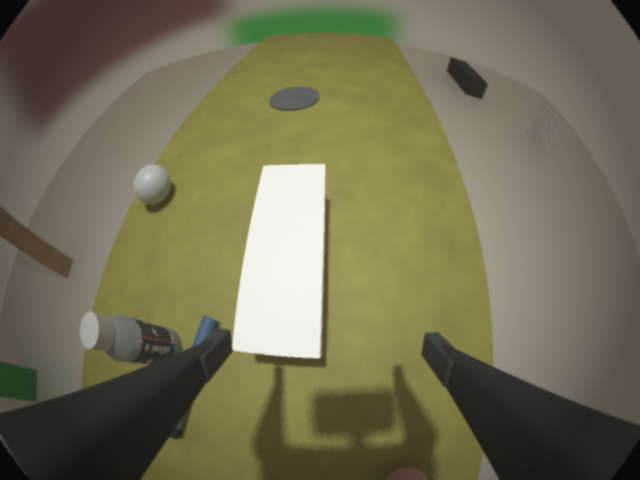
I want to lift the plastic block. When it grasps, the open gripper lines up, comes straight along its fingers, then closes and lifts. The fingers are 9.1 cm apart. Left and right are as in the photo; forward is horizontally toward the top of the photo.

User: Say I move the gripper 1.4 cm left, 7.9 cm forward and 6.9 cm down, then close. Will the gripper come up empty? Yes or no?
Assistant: Yes
